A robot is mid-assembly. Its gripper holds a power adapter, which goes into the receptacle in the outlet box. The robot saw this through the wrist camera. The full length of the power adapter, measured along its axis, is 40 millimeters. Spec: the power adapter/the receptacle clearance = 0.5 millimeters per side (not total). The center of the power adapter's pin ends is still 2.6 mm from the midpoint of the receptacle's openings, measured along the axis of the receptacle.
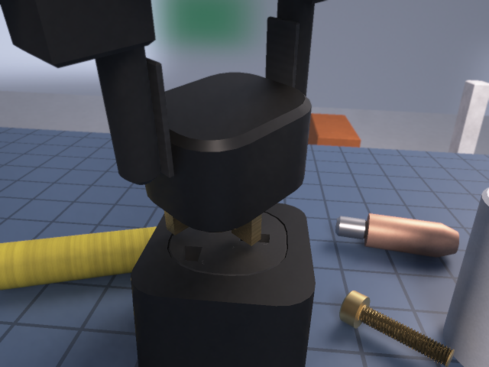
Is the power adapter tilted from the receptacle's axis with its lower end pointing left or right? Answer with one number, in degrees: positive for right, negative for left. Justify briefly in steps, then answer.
Lower end at [228, 225]
30 mm back along its center line: [225, 137]
If it were straight, that would be at [230, 128]
The difference has a component of 4.3 px left
At about 3.76 px/mm, that's 4.3 / 3.76 = 1.1 mm
Its back end leans asin(1.1 / 30) = 2° that way, so its lower end points right
Answer: 2
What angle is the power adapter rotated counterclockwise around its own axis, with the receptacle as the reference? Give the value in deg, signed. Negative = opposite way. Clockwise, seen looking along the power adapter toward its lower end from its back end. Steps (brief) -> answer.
Across its lower end, its midline runs from [191, 249] to [259, 204]
Matched to the receptacle, that would run from [222, 259] to [232, 197]
So it's rolled about 39° clockwise
Answer: -39
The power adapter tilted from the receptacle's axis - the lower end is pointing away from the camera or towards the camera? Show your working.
If it were straight, the power adapter would be seen about 61° from end-on
It's seen about 49° from end-on
Its back end leans 61 - 49 = 12° towards the camera, so its lower end points away from the camera
Answer: away
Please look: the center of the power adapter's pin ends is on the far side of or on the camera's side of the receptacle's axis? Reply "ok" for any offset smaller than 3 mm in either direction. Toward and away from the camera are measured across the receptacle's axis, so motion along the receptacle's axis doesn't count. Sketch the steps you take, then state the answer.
Lower end at [228, 225], receptacle at [229, 235]
Gap along the axis ≈ 2.6 mm
Pushed straight in, it lands at [227, 233]
Its miss has a component of 2.6 px away from the camera
Scale that way ≈ 1.67 px/mm
Offset = 2.6 / 1.67 = 1.6 mm
Answer: ok
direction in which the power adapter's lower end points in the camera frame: [0.00, 0.82, 0.57]
